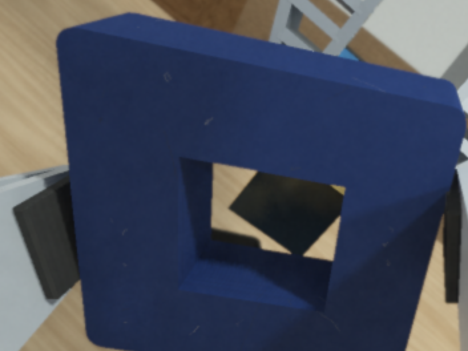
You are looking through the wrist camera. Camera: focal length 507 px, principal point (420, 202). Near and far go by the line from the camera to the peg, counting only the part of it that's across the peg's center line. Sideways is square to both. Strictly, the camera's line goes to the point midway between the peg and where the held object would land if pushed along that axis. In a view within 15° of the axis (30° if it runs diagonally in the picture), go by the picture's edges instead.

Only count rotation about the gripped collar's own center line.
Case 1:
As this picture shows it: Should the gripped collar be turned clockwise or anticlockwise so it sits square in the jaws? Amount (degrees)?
12 deg anticlockwise
